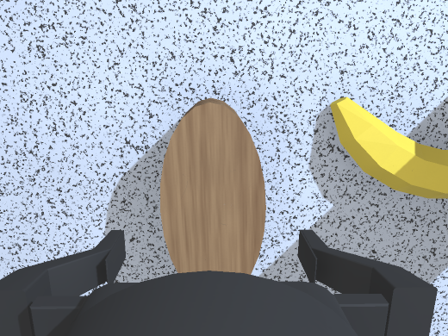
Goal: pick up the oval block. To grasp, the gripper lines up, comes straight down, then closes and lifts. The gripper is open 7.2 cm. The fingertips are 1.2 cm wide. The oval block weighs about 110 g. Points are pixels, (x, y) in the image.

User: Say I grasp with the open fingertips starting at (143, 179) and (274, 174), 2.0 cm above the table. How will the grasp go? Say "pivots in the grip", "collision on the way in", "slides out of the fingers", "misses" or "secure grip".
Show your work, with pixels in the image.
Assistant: Way in: clear.
The fingers overlap it by 1.8 cm from their tips.
Width at the pads: 5.2 cm
Once gripped, the pads press on it head-on.
Weight: about 110 g
Center of mass: (213, 198), 1.2 cm horizontally from the middle of where it's gripped
The pads can hold that.
Answer: secure grip
